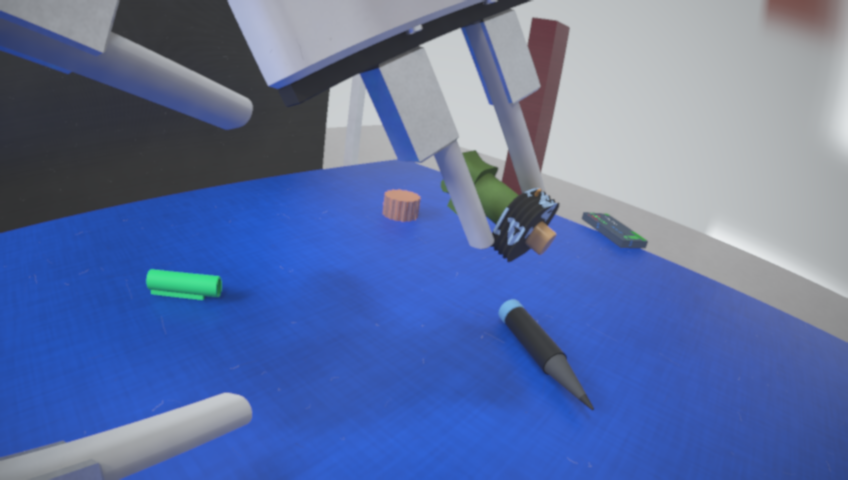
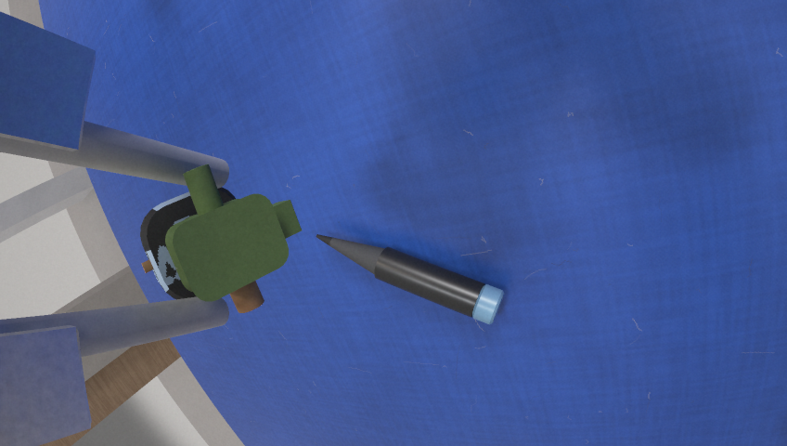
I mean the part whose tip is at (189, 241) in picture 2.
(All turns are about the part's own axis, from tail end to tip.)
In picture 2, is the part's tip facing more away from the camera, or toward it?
away
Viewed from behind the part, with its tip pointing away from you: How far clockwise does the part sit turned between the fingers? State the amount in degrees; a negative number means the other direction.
-24
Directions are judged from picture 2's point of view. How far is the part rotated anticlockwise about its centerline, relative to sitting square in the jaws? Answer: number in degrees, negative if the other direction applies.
24
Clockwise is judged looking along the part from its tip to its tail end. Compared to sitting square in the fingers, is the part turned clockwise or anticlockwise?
clockwise
